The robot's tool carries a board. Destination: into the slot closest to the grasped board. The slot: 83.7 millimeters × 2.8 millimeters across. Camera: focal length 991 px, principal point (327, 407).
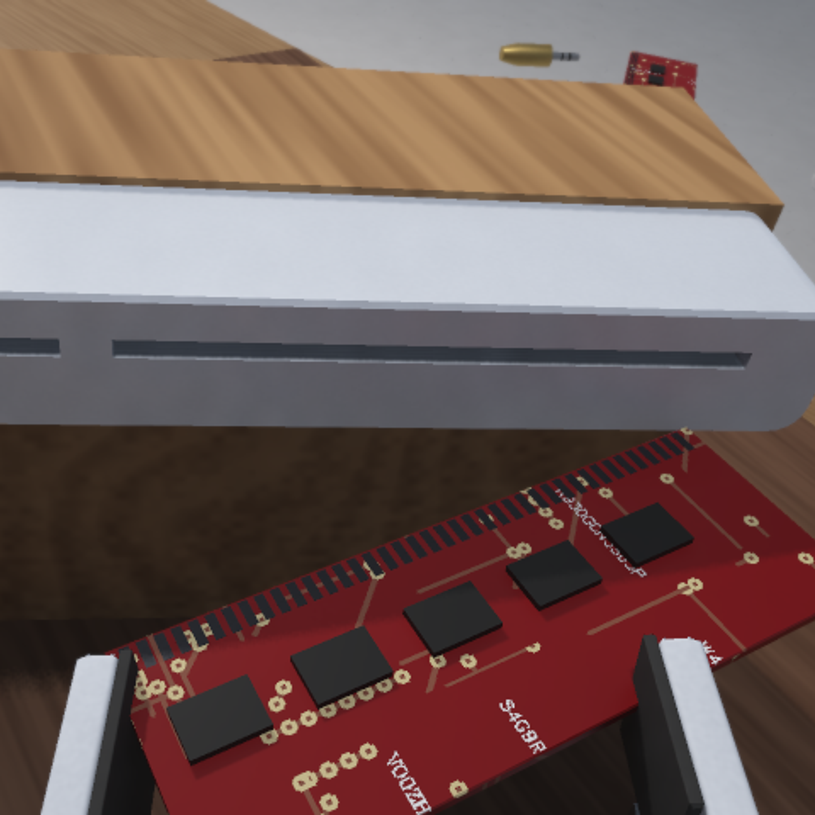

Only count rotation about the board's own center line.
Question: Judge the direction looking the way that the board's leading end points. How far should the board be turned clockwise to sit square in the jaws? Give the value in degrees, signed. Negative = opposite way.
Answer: -5

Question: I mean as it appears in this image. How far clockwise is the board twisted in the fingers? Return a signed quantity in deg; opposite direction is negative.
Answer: 5
